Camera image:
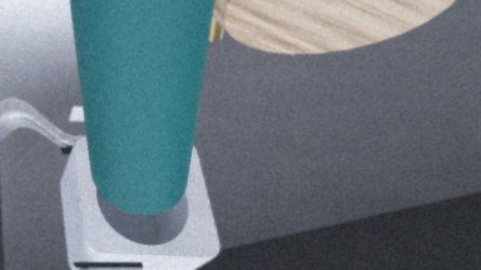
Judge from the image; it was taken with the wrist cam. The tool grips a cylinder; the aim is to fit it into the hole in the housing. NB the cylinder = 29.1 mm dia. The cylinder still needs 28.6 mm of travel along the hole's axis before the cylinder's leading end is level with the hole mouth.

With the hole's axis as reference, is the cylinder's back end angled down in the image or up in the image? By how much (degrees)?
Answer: up, 7.2 degrees
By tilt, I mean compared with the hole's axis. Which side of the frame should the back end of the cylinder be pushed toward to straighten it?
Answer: Right
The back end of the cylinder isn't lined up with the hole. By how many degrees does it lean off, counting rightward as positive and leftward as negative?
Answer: -9.5°
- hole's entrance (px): (141, 199)
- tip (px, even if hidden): (137, 173)
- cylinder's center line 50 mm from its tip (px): (138, 94)
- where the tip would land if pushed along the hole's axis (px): (121, 197)
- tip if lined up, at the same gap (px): (160, 175)
